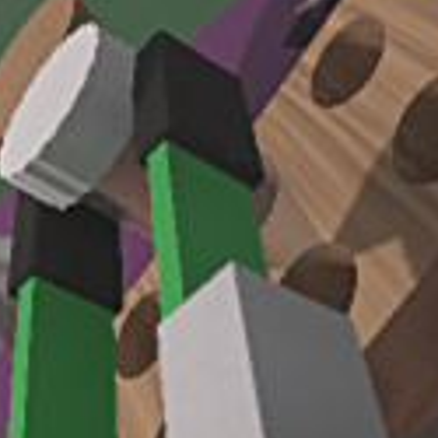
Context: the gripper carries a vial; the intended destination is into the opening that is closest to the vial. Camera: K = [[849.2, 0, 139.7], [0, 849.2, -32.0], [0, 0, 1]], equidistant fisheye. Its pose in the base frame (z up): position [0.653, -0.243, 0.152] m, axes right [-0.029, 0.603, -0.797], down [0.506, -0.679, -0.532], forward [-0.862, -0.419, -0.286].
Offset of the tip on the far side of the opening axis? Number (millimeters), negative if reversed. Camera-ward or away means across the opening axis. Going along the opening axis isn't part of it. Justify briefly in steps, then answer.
Tip at [314, 254], opening at [310, 298]
Gap along the axis ≈ 3.9 mm
Pushed straight in, it lands at [326, 260]
Its miss has a component of 4.2 px further from the camera
Scale that way ≈ 2.59 px/mm
Offset = 4.2 / 2.59 = 1.6 mm
Answer: 1.6
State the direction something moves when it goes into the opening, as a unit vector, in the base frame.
[0.00, 0.00, -1.00]
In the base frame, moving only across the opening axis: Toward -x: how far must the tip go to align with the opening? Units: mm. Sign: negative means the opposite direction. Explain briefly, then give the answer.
Move toward the bottom of the picture ≈ 9.6 mm, along [0.63, -0.77, 0.00]
Move further from the camera ≈ -1.6 mm, along [-0.77, -0.63, 0.00]
x: 9.6 × 0.63 + -1.6 × -0.77 = 7.3 mm
Answer: -7.3
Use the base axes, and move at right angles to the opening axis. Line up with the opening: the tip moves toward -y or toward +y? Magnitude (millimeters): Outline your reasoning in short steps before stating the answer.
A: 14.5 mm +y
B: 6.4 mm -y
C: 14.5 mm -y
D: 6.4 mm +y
Move toward the bottom of the picture ≈ 9.6 mm, along [0.63, -0.77, 0.00]
Move further from the camera ≈ -1.6 mm, along [-0.77, -0.63, 0.00]
y: 9.6 × -0.77 + -1.6 × -0.63 = -6.4 mm
Answer: B
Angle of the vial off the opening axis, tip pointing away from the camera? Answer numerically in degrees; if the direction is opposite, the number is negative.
-1
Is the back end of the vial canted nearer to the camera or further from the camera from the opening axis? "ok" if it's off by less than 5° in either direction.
ok
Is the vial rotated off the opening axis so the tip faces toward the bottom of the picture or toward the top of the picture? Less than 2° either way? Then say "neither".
neither
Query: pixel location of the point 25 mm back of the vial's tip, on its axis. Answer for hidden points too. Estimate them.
[233, 209]
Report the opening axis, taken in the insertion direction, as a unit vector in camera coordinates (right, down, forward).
[0.80, 0.53, 0.29]
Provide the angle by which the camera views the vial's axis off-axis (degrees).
54°
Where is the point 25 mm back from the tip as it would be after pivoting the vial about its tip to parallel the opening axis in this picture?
[233, 211]
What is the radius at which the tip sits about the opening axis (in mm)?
9.8 mm
